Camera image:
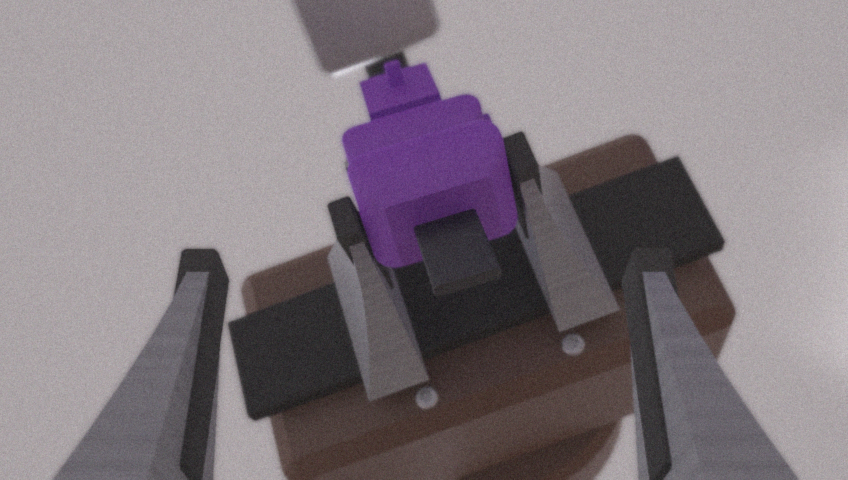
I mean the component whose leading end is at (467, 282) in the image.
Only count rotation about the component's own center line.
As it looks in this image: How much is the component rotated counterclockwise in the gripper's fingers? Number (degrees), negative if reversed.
-5

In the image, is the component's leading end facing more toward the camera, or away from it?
toward

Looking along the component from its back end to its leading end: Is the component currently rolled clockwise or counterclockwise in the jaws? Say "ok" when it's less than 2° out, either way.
counterclockwise

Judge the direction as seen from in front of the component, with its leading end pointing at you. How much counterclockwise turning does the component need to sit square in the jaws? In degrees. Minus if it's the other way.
5

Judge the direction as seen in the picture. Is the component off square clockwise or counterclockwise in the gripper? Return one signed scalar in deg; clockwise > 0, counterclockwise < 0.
5
